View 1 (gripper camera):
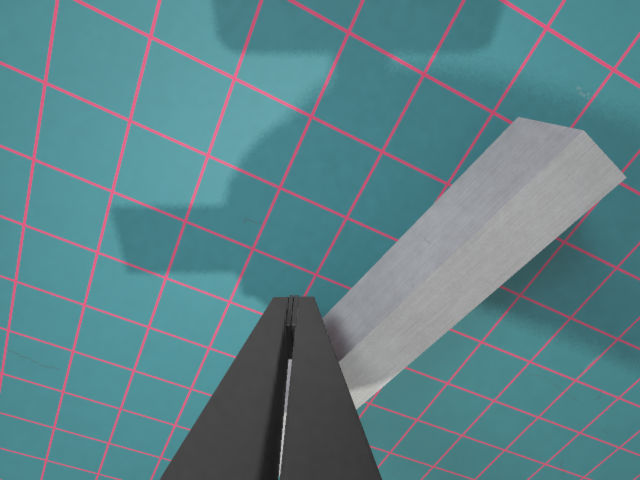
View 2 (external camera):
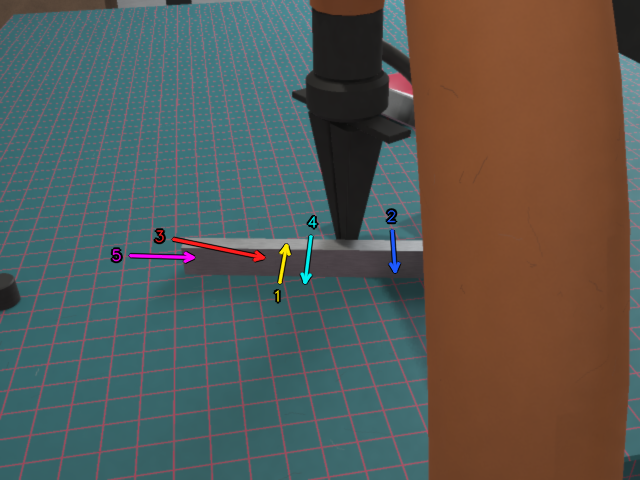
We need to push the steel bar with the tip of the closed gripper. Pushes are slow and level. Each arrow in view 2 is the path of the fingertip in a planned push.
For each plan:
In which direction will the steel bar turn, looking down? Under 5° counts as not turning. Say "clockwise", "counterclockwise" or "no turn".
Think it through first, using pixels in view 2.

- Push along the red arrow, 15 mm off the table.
Center of mass: [313, 257]
Path: [173, 239] to [263, 257]
Looking along the push, its line passes 15 mm right of the center of mass.
Pushing on the right turns it counterclockwise.
Answer: counterclockwise
